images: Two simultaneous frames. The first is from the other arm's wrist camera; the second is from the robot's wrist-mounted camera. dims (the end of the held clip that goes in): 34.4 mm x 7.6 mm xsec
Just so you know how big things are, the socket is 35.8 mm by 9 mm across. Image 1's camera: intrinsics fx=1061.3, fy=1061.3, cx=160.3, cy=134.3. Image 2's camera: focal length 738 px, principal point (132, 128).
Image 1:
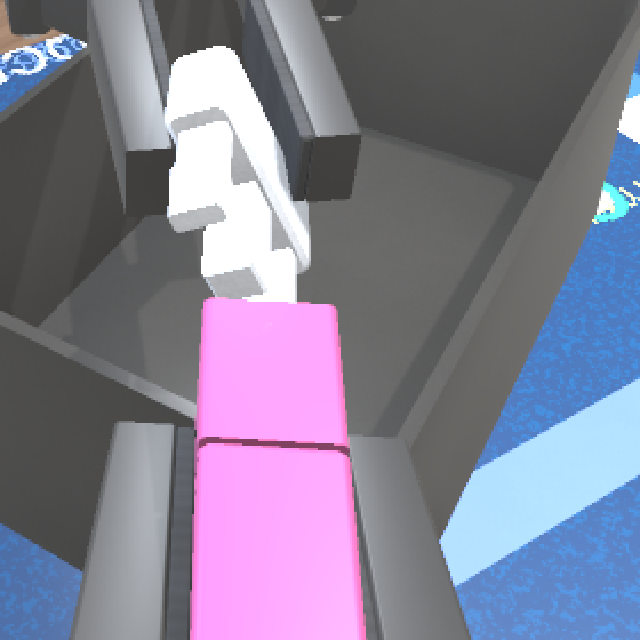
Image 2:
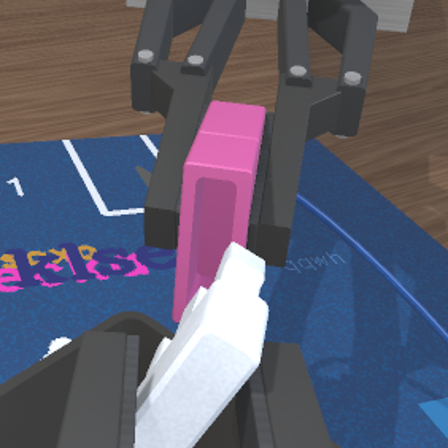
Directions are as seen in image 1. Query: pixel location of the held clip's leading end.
(235, 285)

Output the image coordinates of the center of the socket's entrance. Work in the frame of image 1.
(256, 410)

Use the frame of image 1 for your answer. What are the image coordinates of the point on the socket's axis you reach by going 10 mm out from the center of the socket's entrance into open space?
(255, 347)

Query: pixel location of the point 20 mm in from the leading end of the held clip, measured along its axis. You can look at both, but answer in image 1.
(240, 189)

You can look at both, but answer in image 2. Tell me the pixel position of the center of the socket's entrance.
(210, 251)

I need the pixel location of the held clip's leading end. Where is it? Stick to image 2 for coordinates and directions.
(209, 306)

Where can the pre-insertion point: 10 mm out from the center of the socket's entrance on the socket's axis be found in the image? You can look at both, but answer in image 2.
(203, 274)

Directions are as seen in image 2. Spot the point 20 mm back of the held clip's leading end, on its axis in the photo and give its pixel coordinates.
(189, 370)

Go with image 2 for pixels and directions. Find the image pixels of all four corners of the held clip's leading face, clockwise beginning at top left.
(232, 240), (266, 261), (188, 367), (157, 347)

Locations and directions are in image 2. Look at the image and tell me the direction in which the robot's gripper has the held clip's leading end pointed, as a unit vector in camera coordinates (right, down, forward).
[0.27, -0.34, 0.90]

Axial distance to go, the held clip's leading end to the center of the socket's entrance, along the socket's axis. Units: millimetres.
21.0 mm

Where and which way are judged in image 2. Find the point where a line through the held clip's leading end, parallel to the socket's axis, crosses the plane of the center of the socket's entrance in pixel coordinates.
(222, 254)

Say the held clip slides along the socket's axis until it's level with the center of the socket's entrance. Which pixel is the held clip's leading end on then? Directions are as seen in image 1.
(234, 410)

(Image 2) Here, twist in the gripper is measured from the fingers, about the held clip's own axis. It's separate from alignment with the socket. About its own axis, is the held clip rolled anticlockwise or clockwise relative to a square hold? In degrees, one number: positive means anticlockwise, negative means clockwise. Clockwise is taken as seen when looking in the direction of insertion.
-25

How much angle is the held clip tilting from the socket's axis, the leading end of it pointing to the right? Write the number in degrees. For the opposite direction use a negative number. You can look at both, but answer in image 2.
2

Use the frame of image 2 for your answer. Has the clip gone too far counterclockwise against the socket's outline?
No
